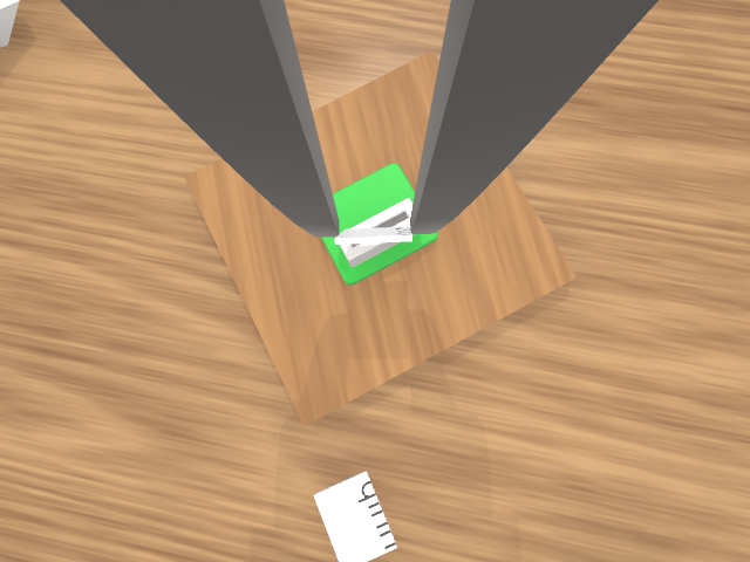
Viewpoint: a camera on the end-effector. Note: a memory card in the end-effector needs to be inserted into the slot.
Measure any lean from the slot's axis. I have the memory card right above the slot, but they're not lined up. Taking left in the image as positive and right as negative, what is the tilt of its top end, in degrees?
3°
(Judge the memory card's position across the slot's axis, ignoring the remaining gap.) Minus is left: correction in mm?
0.8 mm
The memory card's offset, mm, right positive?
-0.8 mm
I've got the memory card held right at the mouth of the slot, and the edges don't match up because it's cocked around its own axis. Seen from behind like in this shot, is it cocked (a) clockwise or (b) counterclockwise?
a
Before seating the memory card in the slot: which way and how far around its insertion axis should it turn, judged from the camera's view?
counterclockwise 26°
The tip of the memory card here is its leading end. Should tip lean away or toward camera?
toward
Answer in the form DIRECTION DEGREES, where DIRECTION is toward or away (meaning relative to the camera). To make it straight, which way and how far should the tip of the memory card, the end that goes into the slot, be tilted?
toward 21
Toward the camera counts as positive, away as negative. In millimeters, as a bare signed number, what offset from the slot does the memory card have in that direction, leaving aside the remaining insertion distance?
2.9
